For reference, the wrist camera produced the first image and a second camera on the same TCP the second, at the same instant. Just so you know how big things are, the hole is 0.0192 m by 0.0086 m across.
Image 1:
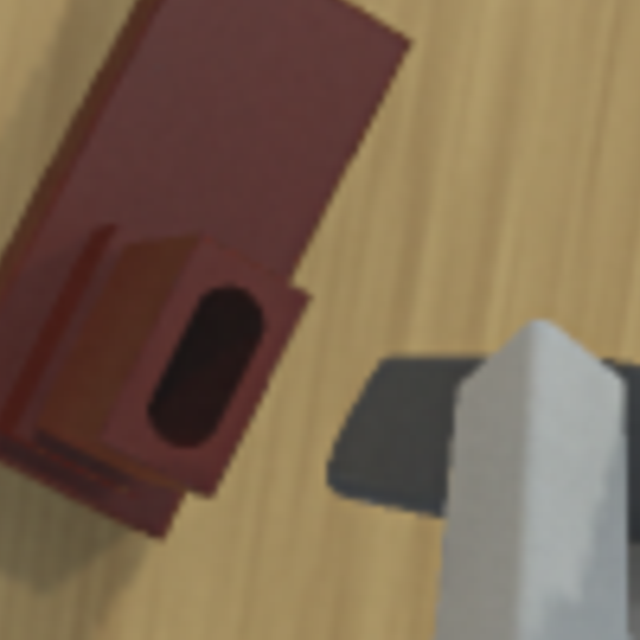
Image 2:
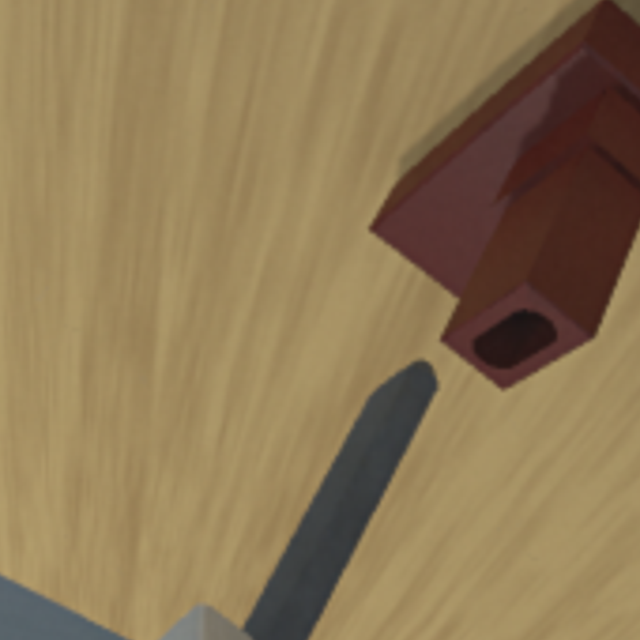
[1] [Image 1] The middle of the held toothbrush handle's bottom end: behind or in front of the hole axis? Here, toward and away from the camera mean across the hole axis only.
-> behind
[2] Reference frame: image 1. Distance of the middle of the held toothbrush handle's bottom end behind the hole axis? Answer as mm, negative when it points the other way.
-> 12.0
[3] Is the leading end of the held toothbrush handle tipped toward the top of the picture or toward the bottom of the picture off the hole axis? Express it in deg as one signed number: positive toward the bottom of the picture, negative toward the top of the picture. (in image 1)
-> 0.3
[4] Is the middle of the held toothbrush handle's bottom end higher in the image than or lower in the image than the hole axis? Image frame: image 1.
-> lower
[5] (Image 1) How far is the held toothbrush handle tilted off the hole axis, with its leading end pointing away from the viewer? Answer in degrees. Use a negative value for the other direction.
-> -0.8
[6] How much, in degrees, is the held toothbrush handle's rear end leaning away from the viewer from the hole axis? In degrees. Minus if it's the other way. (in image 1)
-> 0.8
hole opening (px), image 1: (206,366)
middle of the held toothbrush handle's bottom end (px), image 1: (360,424)
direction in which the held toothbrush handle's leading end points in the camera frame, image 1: [-0.47, -0.05, 0.88]
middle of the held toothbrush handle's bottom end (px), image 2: (413,373)
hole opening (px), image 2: (513,340)
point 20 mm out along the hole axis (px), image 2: (472,429)
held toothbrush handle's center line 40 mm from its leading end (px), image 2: (303,579)
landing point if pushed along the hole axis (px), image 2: (454,293)
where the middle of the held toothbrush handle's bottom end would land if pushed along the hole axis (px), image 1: (304,417)
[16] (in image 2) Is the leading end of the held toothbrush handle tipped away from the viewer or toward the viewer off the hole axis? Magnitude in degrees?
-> toward, 0.3°
